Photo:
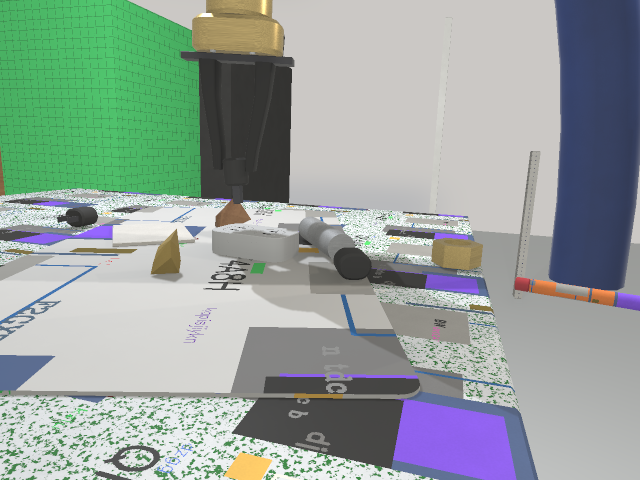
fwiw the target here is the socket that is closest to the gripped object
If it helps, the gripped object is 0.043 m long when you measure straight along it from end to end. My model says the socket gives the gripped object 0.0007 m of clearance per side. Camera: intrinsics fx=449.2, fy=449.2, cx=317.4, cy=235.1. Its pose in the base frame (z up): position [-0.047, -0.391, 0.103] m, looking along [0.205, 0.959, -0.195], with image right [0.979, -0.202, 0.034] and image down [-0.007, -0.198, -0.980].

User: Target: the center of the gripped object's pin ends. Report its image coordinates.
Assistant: (238, 203)

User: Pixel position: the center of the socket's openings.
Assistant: (238, 228)

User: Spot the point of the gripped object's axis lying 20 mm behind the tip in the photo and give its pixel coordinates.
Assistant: (236, 182)

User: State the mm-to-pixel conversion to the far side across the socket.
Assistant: 0.2

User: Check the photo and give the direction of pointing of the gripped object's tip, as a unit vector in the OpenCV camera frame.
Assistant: [0.05, 0.99, 0.16]

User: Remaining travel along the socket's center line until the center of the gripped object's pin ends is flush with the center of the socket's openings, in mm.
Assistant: 24.9 mm

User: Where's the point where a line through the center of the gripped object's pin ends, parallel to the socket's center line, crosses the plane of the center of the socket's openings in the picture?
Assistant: (238, 229)

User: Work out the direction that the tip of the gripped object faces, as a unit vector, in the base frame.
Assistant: [0.07, -0.06, -1.00]

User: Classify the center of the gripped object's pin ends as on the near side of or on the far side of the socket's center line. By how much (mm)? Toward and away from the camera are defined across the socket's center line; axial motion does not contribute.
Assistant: Hard to tell from this view: somewhere between 15.0 mm to the near side and 7.0 mm to the far side. I'd look again from closer, or from another side.

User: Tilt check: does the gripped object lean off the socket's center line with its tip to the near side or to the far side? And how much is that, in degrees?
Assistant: near side, 3.1°

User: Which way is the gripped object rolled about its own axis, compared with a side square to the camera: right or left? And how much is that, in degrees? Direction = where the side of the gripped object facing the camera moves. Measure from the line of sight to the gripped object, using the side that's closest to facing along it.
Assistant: Hard to tell from this view: probably between 36.0° left and 4.0° left. A closer look or another angle would help.

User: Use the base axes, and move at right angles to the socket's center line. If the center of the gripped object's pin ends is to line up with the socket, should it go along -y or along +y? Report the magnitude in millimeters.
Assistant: Can't tell exactly from this view: probably between 6.0 mm -y and 16.0 mm +y. I'd look again from closer, or from another side.

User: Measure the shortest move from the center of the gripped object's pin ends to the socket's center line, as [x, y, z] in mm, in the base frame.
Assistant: [0.0, 1.1, 0.0]

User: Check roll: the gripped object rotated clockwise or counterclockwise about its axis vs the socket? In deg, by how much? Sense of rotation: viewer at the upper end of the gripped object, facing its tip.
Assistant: Unclear from this view: probably between 1.0° counterclockwise and 32.0° counterclockwise. A closer look or another angle would help.

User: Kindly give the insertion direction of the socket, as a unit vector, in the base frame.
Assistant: [0.00, 0.00, -1.00]
